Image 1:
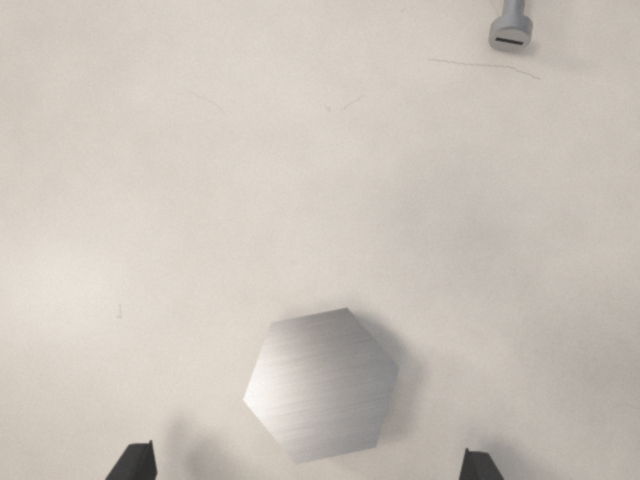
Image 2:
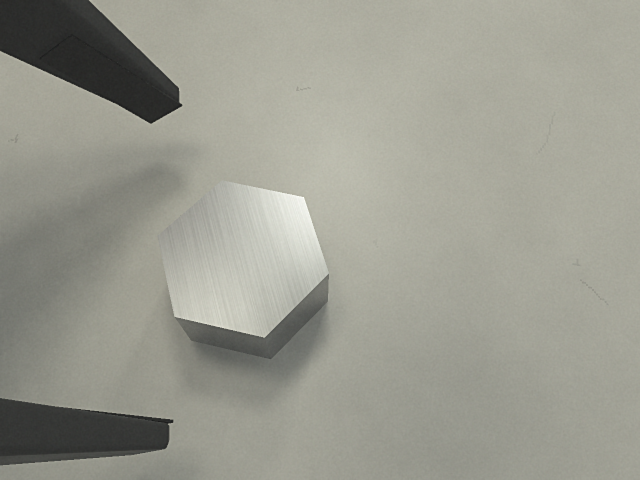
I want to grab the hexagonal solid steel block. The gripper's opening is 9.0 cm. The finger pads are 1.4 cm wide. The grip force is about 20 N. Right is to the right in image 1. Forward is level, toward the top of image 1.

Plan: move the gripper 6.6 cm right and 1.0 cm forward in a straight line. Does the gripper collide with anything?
Yes.
